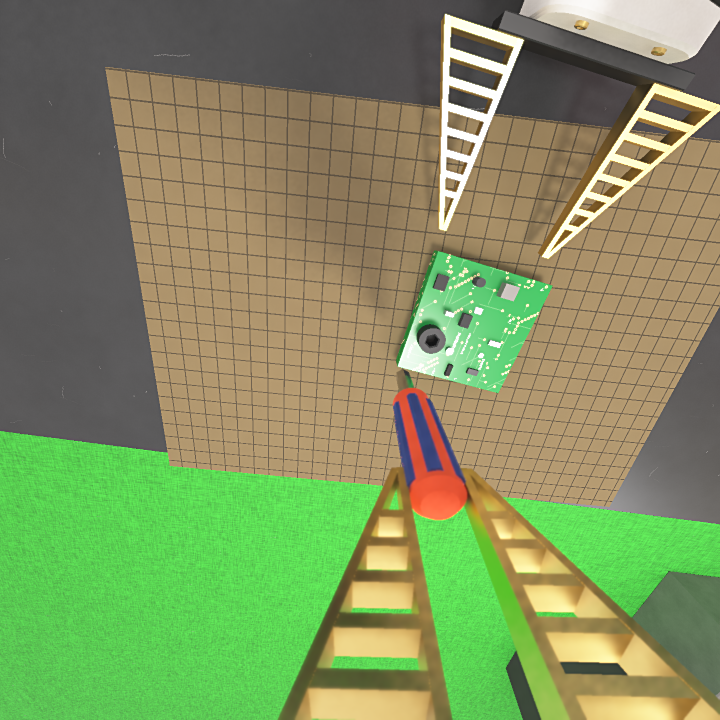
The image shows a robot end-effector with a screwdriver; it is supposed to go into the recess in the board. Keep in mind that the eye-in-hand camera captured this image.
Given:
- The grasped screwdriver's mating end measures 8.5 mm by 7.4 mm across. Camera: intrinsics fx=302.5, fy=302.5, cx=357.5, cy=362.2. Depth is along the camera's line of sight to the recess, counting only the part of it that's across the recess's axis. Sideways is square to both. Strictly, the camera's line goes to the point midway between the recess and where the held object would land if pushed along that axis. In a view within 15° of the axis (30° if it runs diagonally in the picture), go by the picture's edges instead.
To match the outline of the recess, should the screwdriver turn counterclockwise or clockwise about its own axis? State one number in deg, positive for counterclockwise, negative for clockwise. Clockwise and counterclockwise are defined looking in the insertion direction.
-15

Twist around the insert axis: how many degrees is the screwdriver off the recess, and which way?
15°, counterclockwise
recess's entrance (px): (432, 341)
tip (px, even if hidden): (402, 375)
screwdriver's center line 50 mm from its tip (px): (415, 420)
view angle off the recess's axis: 22°
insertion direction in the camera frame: [0.02, -0.37, 0.93]
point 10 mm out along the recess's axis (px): (435, 345)
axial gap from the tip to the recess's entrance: 40 mm
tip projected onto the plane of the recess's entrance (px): (396, 352)
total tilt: 0°
